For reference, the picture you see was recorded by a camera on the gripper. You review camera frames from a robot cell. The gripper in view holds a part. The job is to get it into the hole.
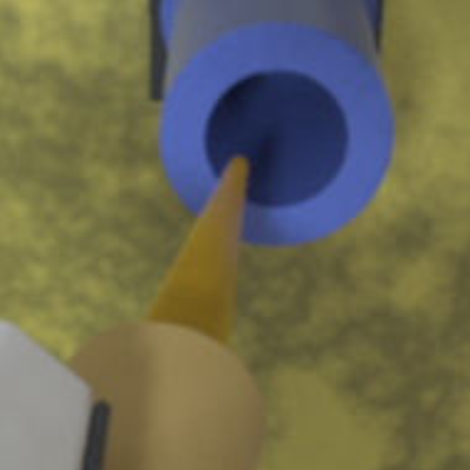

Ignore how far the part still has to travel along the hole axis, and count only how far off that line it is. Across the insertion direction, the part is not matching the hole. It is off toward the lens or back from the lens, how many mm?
Toward the lens, 1 mm.
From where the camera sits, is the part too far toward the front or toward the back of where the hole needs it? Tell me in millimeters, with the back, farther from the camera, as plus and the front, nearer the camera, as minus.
-1 mm
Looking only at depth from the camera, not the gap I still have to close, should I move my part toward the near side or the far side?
Toward the far side.
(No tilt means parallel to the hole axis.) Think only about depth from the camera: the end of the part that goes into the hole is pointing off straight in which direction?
Toward the camera
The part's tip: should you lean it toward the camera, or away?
away
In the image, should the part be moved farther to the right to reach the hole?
Yes
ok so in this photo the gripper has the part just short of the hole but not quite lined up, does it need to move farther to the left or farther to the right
farther to the right
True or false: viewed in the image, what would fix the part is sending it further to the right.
True
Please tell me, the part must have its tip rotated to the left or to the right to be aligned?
To the left.
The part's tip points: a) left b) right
b
